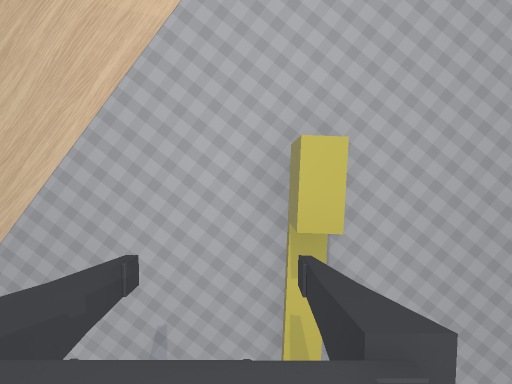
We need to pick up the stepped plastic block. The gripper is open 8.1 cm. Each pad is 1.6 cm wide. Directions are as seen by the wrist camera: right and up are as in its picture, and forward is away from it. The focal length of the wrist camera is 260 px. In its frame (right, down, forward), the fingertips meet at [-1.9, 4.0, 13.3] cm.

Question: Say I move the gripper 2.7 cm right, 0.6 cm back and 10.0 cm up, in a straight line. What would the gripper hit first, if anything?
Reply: Nothing

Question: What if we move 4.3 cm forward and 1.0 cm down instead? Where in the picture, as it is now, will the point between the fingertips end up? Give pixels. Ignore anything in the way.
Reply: [227, 266]

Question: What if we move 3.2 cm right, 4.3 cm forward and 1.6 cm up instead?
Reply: [274, 227]

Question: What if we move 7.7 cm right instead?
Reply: [370, 269]

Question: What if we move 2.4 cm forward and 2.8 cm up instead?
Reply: [224, 211]

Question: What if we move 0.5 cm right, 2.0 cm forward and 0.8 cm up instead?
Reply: [232, 246]

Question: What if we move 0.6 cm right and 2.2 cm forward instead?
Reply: [234, 258]

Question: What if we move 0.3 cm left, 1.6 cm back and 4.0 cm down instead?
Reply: [206, 370]

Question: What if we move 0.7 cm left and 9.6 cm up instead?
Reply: [204, 82]
